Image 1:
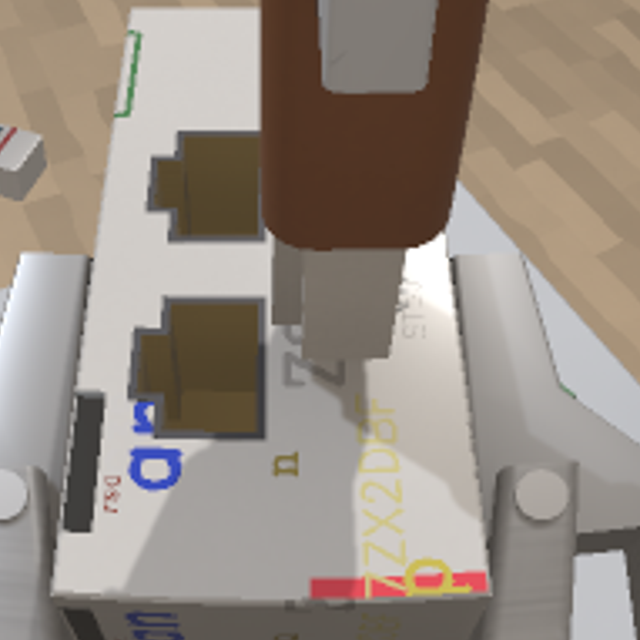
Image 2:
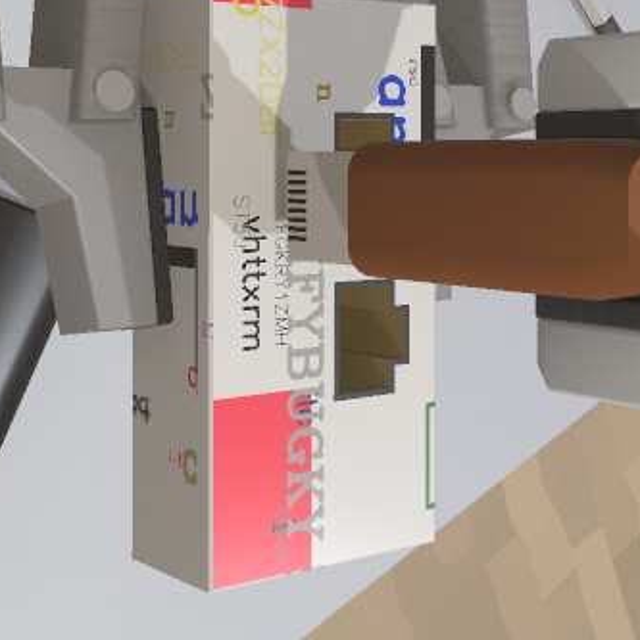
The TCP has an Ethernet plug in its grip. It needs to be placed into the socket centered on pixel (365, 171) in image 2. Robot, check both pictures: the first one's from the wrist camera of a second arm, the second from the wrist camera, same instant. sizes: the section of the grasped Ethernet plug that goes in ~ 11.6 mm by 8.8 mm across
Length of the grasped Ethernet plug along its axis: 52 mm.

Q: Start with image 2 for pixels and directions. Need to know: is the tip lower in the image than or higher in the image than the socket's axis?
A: lower
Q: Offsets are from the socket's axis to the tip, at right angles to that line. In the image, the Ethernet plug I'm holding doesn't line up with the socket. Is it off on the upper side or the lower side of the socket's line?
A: lower
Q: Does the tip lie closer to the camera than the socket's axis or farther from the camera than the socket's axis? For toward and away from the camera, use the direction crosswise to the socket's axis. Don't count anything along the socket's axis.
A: closer
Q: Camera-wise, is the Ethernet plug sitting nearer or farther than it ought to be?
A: nearer
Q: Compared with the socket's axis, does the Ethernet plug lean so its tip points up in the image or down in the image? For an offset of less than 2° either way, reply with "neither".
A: neither
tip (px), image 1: (341, 299)
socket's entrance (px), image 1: (211, 365)
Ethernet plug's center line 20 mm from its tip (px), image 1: (357, 127)
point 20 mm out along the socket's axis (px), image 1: (199, 209)
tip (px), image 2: (311, 204)
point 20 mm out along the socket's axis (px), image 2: (477, 173)
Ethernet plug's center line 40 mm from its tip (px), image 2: (566, 215)
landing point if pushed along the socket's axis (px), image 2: (289, 203)
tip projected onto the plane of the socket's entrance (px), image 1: (339, 329)
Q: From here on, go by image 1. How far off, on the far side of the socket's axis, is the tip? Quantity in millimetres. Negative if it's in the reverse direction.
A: +3.6
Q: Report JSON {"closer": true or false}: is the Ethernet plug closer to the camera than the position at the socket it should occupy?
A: {"closer": false}
